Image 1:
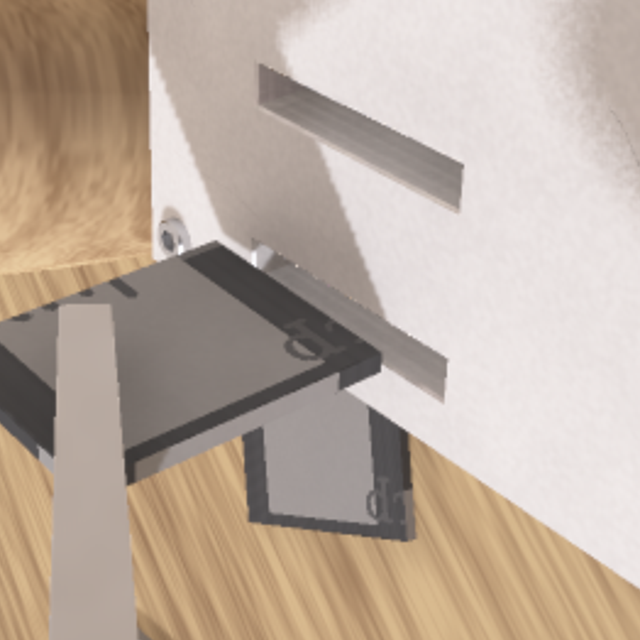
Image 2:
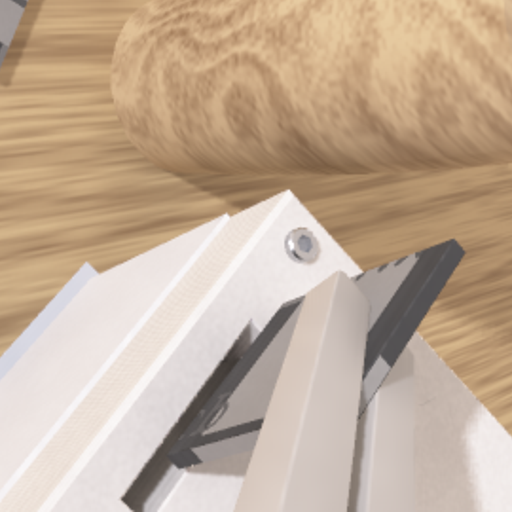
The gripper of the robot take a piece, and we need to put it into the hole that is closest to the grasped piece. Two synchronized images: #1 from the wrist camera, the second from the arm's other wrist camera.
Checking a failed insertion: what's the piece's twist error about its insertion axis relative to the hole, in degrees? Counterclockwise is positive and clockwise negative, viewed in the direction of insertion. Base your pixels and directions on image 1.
-2°
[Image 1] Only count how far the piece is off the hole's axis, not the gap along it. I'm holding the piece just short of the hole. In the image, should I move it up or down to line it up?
down
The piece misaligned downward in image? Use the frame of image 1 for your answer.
No
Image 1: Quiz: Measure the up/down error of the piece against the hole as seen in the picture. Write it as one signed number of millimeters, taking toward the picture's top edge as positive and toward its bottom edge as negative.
+3 mm
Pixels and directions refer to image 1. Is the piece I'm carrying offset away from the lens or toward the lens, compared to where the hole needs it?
It's offset away from the lens.
